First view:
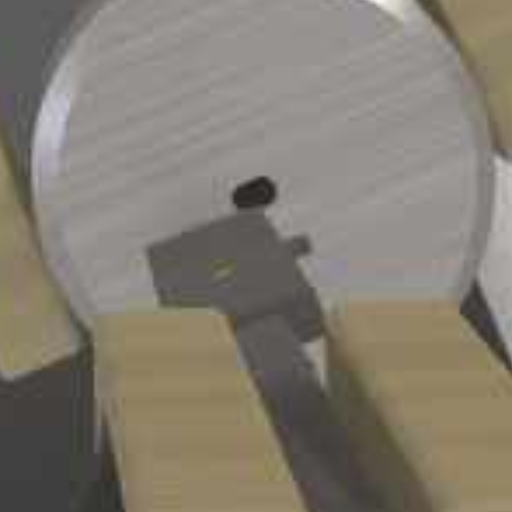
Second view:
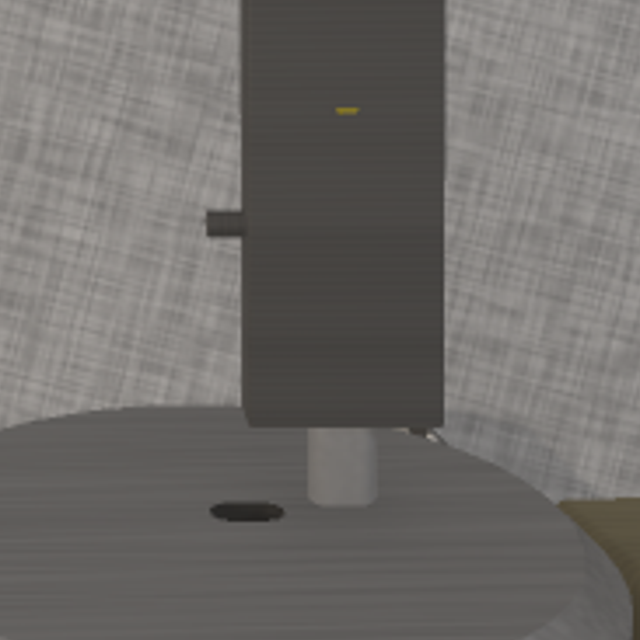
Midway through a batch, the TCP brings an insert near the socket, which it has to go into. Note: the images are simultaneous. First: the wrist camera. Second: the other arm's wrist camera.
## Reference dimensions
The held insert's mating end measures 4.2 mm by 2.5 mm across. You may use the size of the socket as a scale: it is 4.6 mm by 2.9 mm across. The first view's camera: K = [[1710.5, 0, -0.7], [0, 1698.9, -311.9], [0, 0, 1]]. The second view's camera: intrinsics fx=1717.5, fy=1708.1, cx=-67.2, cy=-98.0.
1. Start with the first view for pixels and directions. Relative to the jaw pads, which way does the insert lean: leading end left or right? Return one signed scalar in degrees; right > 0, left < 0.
+2
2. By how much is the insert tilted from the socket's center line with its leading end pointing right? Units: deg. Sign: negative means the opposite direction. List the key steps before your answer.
Leading end at (203, 232)
50 mm back along its center line: (271, 386)
If it were straight, that would be at (282, 410)
The difference has a component of 10.3 px left
At about 14.45 px/mm, that's 10.3 / 14.45 = 0.7 mm
Its back end leans asin(0.7 / 50) = 1° that way, so its leading end points right
Answer: +1
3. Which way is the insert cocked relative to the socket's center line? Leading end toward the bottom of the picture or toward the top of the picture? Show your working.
Leading end at (203, 232)
50 mm back along its center line: (271, 386)
If it were straight, that would be at (282, 410)
The difference has a component of 24.6 px toward the top of the picture
At about 14.72 px/mm, that's 24.6 / 14.72 = 1.7 mm
Its back end leans asin(1.7 / 50) = 2° that way, so its leading end points toward the bottom of the picture
Answer: Down
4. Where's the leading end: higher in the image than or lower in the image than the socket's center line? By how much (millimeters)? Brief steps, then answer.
Leading end at (203, 232), socket at (254, 195)
Gap along the axis ≈ 0.2 mm
Pushed straight in, it lands at (203, 232)
Its miss has a component of 37.2 px toward the bottom of the picture
Scale that way ≈ 10.27 px/mm
Offset = 37.2 / 10.27 = 3.6 mm
Answer: Lower, 3.6 mm
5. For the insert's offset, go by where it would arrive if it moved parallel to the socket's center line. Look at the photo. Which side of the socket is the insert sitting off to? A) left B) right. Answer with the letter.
A
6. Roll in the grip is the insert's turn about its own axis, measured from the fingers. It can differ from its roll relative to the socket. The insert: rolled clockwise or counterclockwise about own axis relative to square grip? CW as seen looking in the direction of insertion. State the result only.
Counterclockwise
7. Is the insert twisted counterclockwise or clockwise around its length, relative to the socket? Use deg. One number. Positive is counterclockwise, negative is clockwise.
-3
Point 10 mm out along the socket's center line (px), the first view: (269, 219)
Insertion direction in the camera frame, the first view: [0.01, 0.07, 1.00]
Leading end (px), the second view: (341, 498)
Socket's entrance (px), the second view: (247, 511)
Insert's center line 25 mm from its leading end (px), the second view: (341, 104)
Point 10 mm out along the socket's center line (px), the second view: (245, 352)
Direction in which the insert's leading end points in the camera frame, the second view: [0.02, 1.00, 0.08]
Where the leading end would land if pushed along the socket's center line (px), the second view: (341, 501)
